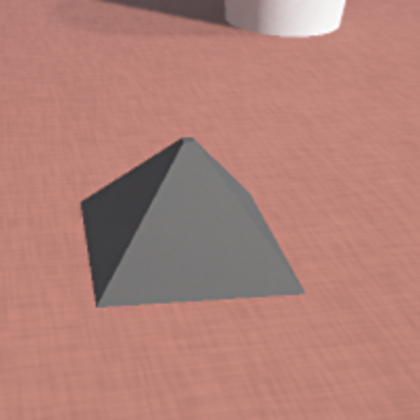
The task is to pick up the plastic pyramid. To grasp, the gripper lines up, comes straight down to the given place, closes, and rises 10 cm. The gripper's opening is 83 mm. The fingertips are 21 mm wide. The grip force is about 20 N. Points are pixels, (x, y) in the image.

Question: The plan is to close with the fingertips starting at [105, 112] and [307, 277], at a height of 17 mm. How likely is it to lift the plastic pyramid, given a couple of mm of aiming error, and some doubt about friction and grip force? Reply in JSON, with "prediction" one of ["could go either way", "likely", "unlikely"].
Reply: {"prediction": "unlikely"}
